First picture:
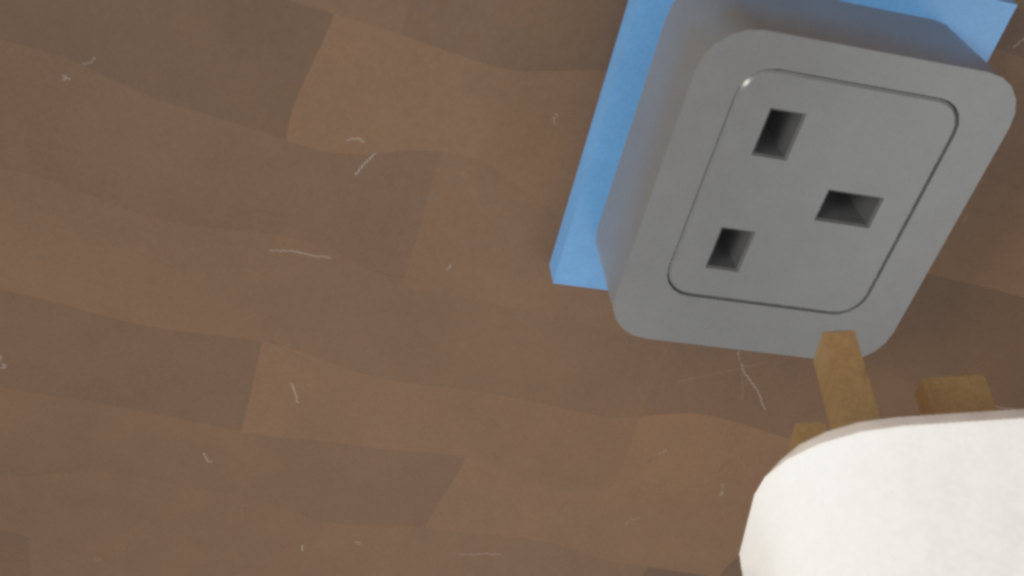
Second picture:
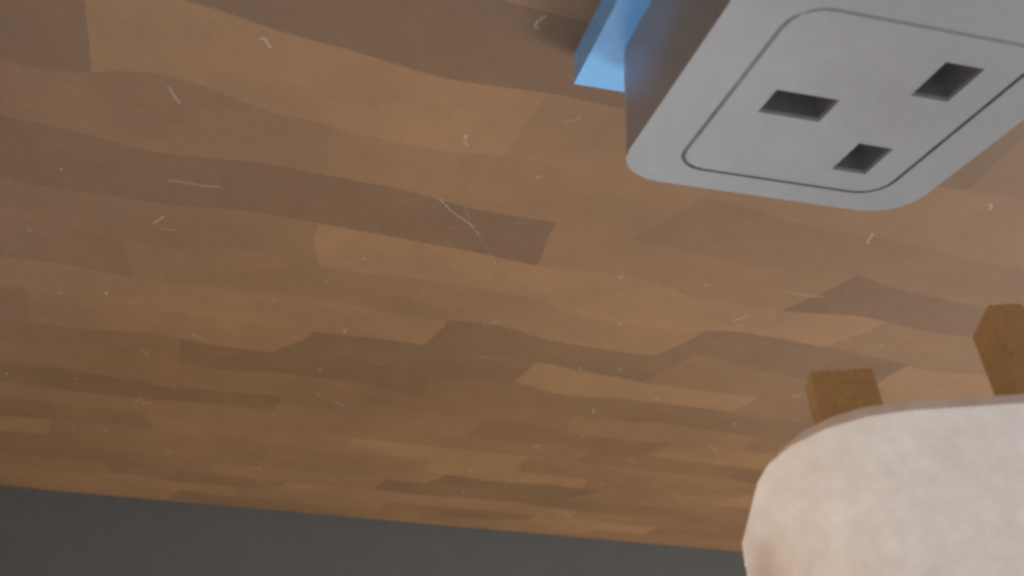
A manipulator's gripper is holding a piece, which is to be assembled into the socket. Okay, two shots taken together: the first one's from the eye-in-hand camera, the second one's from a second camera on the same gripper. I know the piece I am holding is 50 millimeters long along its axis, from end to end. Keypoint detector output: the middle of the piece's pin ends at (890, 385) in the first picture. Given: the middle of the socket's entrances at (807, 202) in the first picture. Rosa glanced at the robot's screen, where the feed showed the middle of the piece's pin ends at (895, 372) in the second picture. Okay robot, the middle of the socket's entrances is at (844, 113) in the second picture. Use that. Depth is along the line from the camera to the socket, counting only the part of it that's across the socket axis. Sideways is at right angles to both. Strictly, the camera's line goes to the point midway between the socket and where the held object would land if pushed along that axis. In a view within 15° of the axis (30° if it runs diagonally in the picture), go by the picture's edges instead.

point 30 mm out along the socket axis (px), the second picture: (867, 301)
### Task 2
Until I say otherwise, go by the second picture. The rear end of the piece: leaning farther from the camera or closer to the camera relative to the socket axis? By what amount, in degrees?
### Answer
12.8° closer
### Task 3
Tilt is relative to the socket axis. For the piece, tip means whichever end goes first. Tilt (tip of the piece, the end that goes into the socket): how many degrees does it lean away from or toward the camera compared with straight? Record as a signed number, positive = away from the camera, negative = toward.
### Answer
12.8°
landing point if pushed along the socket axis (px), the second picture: (861, 104)
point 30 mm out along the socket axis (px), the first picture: (875, 317)
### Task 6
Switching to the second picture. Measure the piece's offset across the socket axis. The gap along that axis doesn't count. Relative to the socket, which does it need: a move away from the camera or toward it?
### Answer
away
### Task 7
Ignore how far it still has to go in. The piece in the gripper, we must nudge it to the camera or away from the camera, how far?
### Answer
Away from the camera, 1.7 mm.
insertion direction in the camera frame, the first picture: [-0.09, -0.60, 0.79]
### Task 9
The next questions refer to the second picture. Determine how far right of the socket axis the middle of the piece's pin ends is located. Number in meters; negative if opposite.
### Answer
0.0024
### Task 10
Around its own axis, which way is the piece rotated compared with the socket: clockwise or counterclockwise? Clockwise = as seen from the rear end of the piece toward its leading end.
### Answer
counterclockwise
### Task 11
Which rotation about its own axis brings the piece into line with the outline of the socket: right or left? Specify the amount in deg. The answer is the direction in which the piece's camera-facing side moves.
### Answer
17.7° right
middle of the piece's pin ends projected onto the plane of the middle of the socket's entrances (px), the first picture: (795, 216)
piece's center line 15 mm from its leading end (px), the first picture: (921, 488)
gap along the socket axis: 0.0410 m
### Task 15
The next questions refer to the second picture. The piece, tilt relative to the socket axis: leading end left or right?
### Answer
left
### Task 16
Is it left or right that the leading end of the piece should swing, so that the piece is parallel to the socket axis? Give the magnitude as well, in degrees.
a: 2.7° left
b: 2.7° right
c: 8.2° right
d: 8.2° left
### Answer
c
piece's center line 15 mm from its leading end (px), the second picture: (928, 476)
